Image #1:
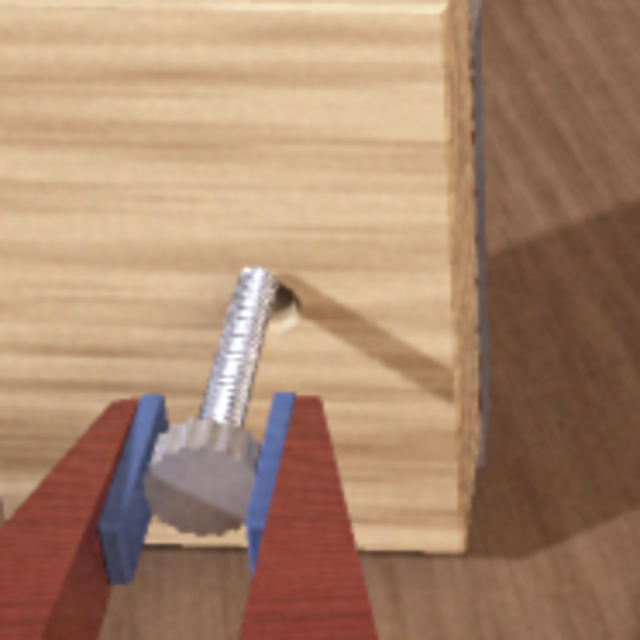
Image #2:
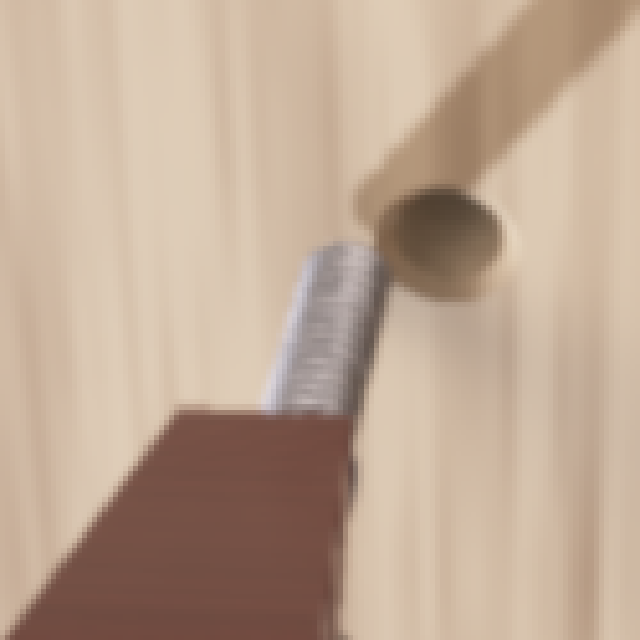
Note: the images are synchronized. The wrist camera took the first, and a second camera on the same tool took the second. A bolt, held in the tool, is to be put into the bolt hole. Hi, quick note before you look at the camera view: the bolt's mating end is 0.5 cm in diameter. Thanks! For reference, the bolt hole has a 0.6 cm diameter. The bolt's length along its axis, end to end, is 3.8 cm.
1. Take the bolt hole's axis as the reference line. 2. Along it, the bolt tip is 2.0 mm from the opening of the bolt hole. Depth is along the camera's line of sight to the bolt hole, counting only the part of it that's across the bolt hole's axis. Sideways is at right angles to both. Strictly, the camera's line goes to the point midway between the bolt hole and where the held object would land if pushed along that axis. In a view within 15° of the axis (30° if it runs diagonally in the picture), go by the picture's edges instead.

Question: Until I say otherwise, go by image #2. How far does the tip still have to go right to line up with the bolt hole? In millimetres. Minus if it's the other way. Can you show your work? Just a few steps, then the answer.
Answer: Tip at (348, 275), bolt hole at (447, 245)
Gap along the axis ≈ 2.0 mm
Pushed straight in, it lands at (354, 252)
Its miss has a component of 89.3 px left
Scale that way ≈ 18.65 px/mm
Offset = 89.3 / 18.65 = 4.8 mm
So: 4.8
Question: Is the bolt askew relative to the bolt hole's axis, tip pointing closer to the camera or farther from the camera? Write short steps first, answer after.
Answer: Tip at (348, 275)
10 mm back along its center line: (319, 385)
If it were straight, that would be at (319, 395)
The difference has a component of 10.0 px closer to the camera
At about 14.99 px/mm, that's 10.0 / 14.99 = 0.7 mm
Its tail end leans asin(0.7 / 10) = 4° that way, so its tip points farther from the camera
So: farther
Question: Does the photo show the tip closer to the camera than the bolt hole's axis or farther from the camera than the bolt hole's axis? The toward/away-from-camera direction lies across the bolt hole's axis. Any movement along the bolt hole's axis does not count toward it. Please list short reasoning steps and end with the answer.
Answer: Image #2: tip at (348, 275), bolt hole at (447, 245)
Image #1: tip at (257, 282), bolt hole at (270, 306)
Let g be the gap along the axis, d the offset away from image #2's camera, and s the offset to the right in image #2
s ≈ -4.8 mm
In image #2 it looks 2.5 mm out along the axis: 0.62 g + 0.79 d + 0.02 s = 2.5
In image #1 it looks -2.5 mm across the axis (right is positive): -0.98 d + 0.18 s = -2.5
Solving: g = 2.1 mm, d = 1.7 mm
So: farther
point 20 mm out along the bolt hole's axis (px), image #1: (234, 407)
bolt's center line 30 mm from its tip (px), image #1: (215, 442)
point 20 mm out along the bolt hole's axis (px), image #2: (396, 493)
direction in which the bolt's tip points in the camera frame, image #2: [-0.03, -0.46, 0.89]
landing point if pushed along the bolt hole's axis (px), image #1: (260, 273)
